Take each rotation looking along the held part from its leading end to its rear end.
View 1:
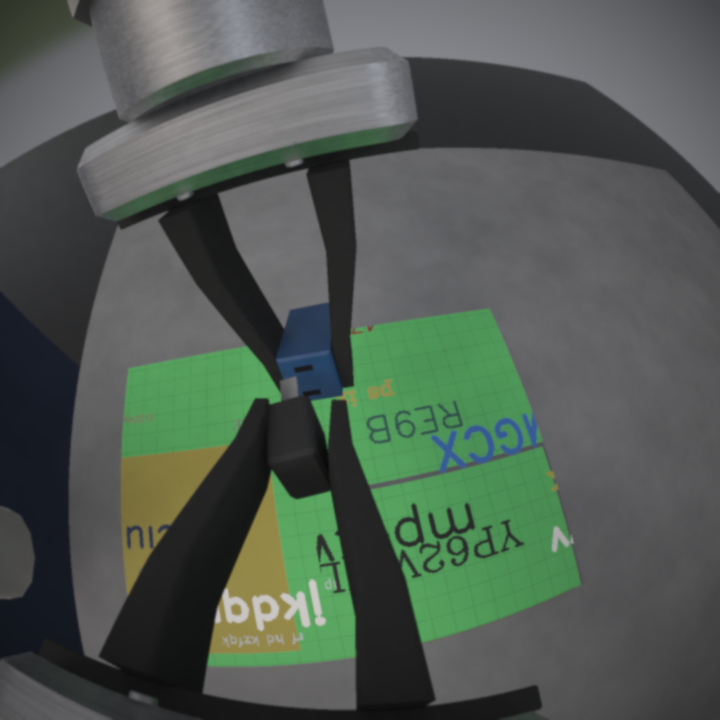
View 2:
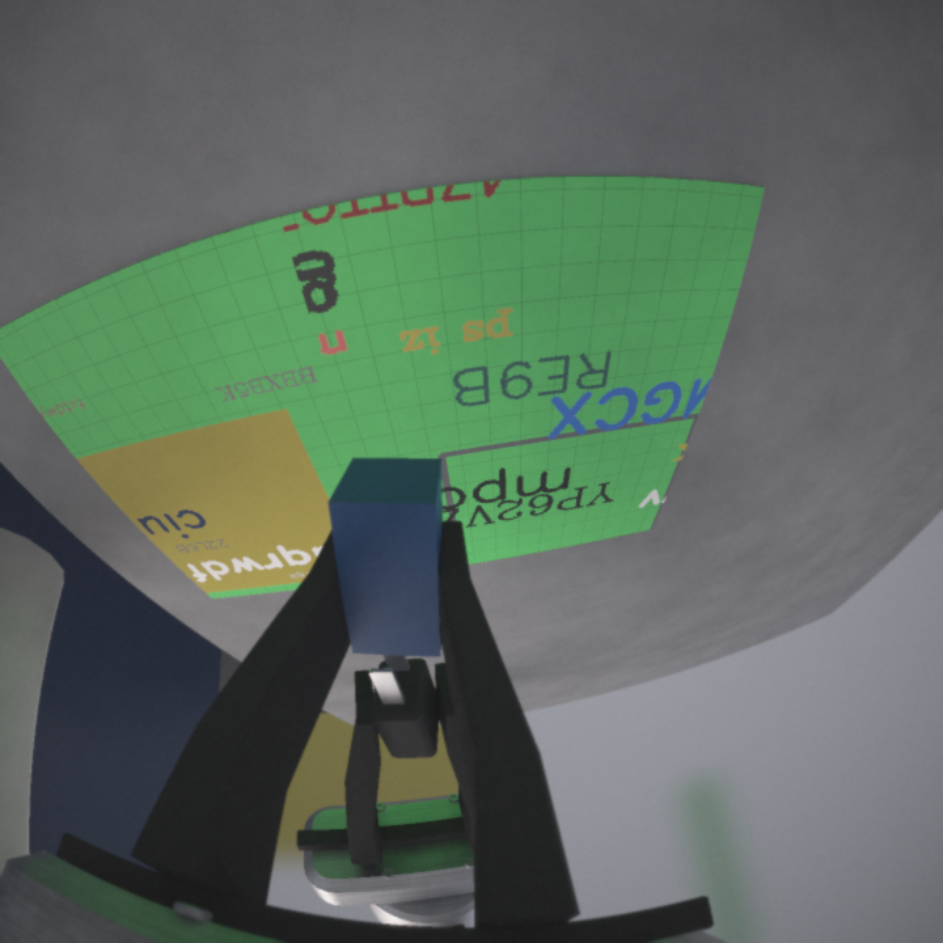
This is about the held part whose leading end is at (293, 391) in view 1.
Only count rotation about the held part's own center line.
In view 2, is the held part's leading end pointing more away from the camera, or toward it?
Toward
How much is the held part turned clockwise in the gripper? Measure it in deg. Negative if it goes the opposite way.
+13
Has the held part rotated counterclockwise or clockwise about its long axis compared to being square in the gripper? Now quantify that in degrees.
13° clockwise
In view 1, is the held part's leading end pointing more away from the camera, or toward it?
Away
